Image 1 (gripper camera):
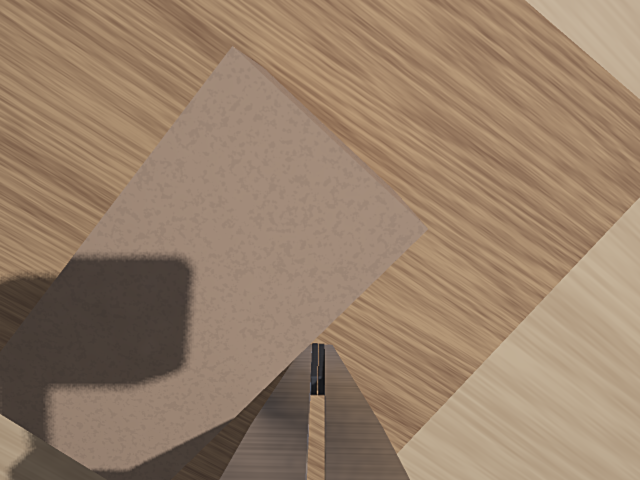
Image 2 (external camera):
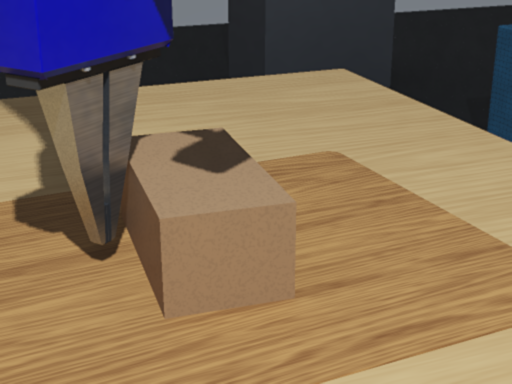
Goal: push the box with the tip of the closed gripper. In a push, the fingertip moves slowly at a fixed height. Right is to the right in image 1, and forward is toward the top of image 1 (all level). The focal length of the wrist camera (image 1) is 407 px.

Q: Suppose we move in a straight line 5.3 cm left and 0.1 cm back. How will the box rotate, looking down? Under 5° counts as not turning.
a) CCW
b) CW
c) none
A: b
